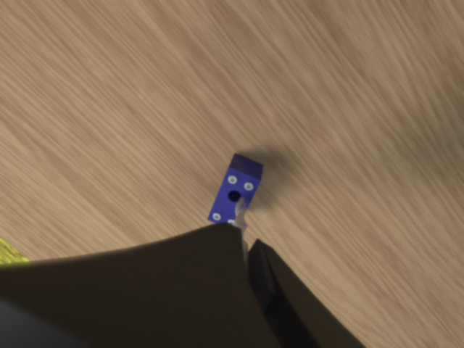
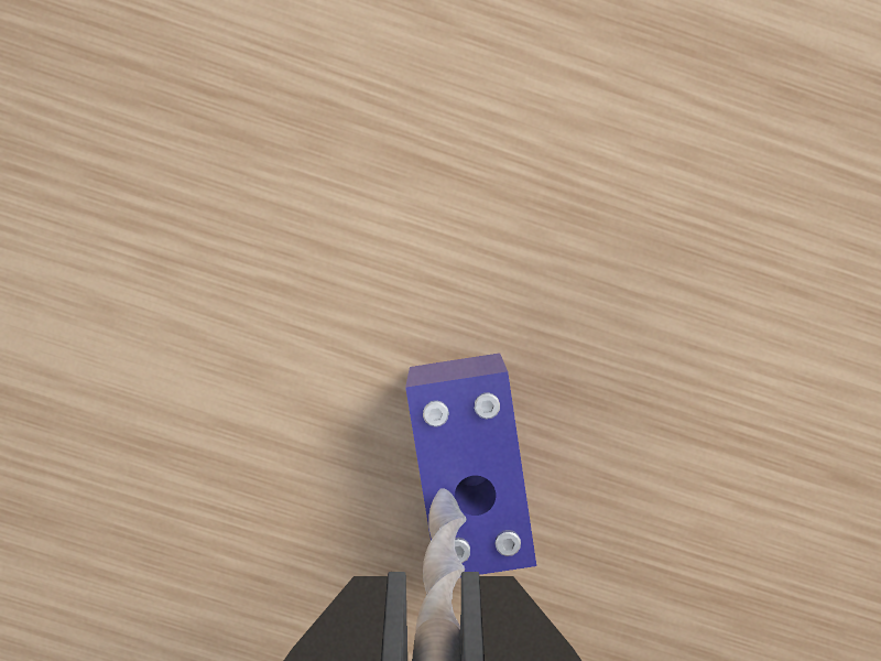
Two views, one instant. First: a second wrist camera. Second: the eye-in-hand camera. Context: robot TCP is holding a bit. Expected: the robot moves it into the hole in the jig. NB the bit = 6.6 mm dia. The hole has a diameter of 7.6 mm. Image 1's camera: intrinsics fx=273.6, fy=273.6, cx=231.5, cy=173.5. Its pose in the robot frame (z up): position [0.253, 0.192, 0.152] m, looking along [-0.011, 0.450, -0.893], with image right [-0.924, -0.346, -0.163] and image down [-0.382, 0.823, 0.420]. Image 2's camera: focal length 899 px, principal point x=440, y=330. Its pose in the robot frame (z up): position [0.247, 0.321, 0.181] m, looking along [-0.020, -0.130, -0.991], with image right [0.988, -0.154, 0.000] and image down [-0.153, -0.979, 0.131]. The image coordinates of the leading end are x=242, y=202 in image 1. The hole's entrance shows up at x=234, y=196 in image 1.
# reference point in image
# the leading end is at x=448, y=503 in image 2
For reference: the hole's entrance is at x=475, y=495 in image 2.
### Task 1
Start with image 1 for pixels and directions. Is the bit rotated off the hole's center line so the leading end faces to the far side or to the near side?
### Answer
Far side

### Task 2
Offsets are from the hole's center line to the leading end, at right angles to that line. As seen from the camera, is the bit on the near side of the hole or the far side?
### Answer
far

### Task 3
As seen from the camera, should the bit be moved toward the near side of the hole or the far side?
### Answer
near

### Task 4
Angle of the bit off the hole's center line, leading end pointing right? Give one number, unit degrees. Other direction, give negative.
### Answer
-4.6

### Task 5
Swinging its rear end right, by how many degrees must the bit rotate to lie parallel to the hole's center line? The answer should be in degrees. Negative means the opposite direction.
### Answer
-4.6
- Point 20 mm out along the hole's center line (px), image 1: x=228, y=216
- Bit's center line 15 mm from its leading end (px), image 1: x=241, y=215
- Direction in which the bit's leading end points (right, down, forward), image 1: [0.06, -0.33, 0.94]
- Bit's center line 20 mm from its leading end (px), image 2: x=444, y=560
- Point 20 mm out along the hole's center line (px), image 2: x=480, y=534
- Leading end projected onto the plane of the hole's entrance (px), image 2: x=448, y=498
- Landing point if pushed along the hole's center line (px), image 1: x=242, y=199
